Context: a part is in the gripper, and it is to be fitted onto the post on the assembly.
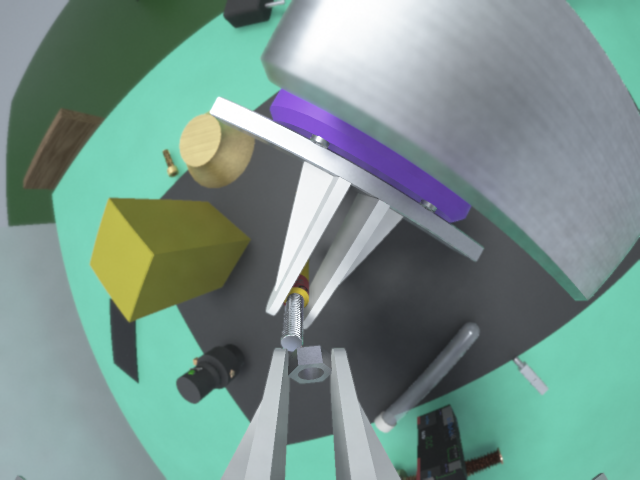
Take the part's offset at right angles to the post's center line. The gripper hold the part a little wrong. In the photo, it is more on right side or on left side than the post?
Right side
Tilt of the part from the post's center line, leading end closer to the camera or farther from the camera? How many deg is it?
closer, 16 deg
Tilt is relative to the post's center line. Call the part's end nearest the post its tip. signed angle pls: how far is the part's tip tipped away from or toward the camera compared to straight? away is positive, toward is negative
-16°
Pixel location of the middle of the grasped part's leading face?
(308, 356)
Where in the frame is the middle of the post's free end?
(291, 343)
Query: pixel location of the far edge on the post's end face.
(291, 351)
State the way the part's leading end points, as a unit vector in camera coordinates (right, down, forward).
[-0.12, -0.59, 0.80]
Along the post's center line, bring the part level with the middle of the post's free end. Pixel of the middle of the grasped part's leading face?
(308, 343)
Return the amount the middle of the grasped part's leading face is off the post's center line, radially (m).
0.0044 m
